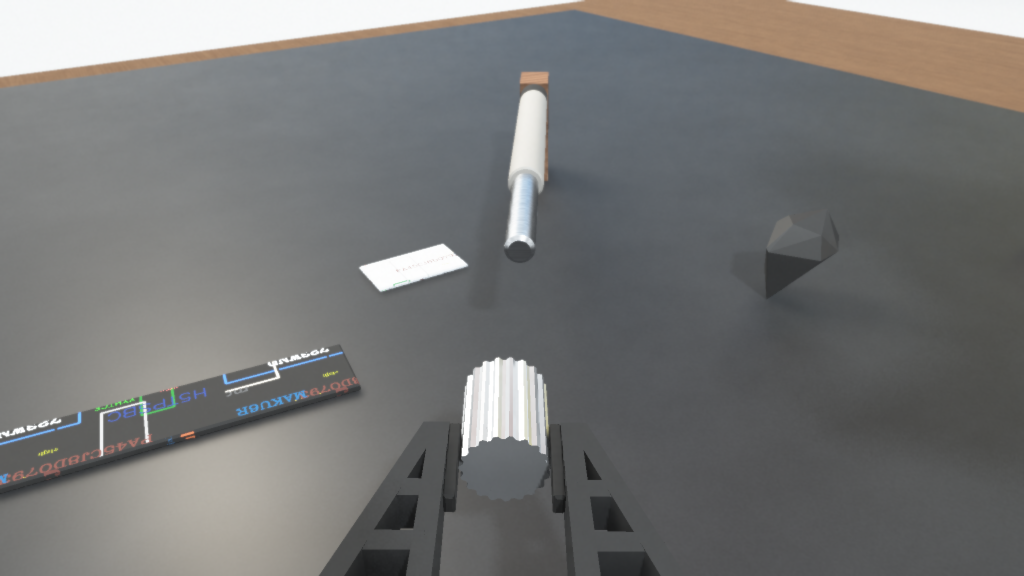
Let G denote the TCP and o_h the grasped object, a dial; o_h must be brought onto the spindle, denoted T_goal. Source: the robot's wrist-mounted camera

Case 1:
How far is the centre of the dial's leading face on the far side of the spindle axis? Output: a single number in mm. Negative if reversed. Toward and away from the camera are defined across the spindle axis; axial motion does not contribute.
2
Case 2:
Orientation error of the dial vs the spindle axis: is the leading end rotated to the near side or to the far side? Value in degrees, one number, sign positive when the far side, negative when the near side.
-3
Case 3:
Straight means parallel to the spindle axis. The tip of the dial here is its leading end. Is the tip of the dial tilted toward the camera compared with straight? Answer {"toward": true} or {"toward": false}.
{"toward": true}
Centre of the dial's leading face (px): (505, 389)
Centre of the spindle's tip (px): (519, 250)
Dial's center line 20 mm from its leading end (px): (504, 465)
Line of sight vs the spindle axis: 27°
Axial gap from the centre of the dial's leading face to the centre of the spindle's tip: 55 mm
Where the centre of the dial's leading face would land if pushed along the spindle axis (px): (518, 259)
